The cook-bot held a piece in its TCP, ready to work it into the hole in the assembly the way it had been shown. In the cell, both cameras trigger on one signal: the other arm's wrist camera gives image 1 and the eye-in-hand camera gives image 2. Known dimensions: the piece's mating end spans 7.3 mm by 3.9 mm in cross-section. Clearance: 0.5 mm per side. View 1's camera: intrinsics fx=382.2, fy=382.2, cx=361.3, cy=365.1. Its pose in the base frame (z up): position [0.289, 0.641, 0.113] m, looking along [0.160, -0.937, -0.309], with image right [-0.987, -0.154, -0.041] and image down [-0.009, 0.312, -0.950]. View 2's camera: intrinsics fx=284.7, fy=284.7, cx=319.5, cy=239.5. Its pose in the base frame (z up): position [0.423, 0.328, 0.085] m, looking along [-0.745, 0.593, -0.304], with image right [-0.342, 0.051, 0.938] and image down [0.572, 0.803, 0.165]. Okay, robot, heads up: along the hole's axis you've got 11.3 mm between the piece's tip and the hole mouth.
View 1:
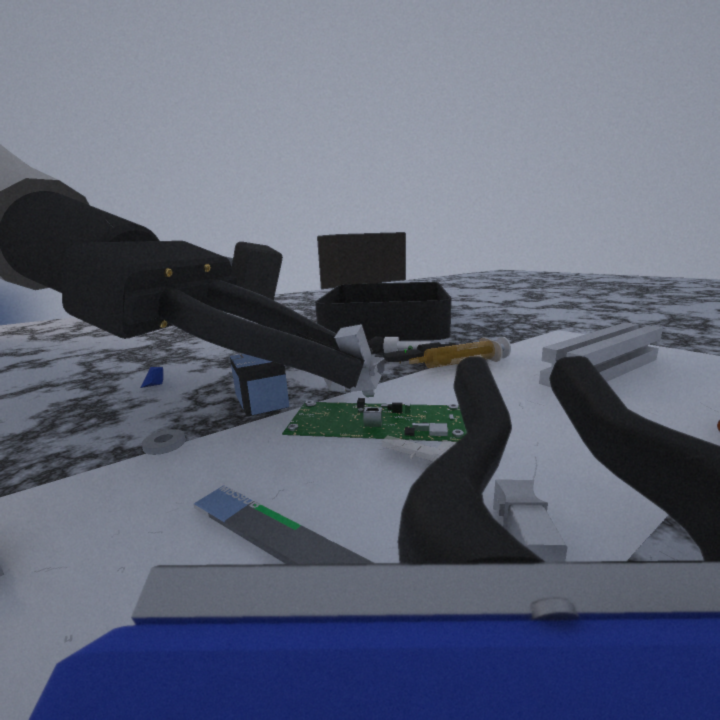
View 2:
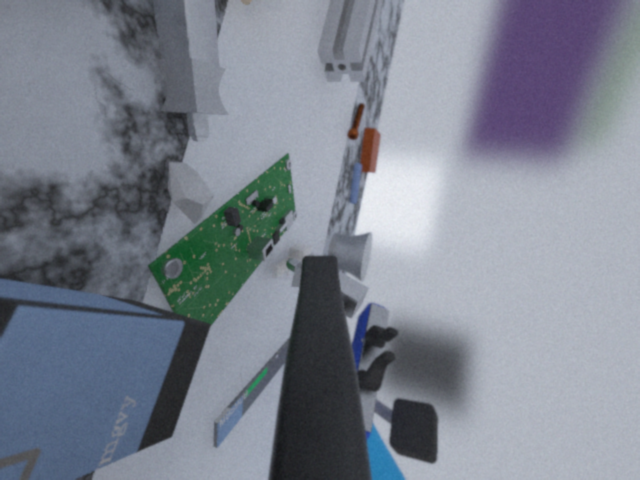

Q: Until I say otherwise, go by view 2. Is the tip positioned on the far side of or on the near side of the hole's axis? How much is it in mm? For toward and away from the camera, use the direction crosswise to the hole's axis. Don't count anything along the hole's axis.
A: 3 mm to the far side

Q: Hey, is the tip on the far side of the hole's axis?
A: yes

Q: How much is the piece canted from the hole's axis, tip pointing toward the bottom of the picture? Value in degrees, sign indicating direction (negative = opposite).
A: -17

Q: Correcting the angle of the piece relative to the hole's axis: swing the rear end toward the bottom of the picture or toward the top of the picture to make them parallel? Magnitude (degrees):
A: 17 deg up

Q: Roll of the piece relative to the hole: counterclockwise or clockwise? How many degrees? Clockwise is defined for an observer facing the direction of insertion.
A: Can't tell exactly from this view: probably between 20 deg clockwise and 9 deg counterclockwise. I'd look again from closer, or from another side.
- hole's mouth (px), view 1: (372, 409)
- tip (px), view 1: (370, 395)
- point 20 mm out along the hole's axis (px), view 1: (371, 379)
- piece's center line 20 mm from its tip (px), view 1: (360, 368)
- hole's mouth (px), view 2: (269, 250)
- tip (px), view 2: (288, 261)
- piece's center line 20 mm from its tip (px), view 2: (319, 279)
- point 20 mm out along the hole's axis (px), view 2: (302, 256)
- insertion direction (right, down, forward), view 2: [-0.94, -0.16, 0.30]
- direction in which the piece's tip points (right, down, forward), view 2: [-0.83, -0.44, 0.34]
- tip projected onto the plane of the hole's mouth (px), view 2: (270, 257)
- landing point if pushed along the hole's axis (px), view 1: (371, 412)
